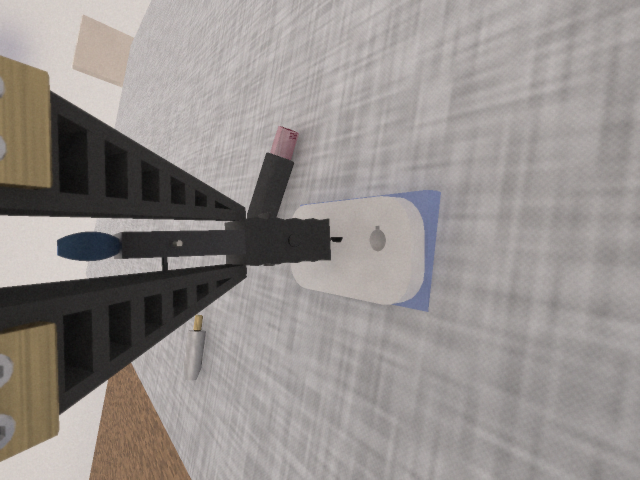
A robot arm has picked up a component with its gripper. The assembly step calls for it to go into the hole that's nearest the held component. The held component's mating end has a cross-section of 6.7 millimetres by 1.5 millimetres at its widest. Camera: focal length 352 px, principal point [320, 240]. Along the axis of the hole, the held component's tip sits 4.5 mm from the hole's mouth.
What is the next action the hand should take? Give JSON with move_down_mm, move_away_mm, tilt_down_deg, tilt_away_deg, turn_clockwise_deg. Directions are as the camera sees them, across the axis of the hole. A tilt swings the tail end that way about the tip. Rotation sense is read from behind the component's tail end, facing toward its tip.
{"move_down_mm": -0.1, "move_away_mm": 0.2, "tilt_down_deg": 0, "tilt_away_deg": 0, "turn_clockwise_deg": 3}
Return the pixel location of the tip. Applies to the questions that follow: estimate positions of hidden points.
[327, 240]
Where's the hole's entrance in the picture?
[336, 239]
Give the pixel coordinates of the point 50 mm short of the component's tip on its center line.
[193, 243]
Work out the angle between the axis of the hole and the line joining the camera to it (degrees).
50°
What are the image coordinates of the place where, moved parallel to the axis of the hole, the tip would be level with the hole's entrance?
[337, 239]
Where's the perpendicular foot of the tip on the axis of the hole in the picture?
[327, 239]
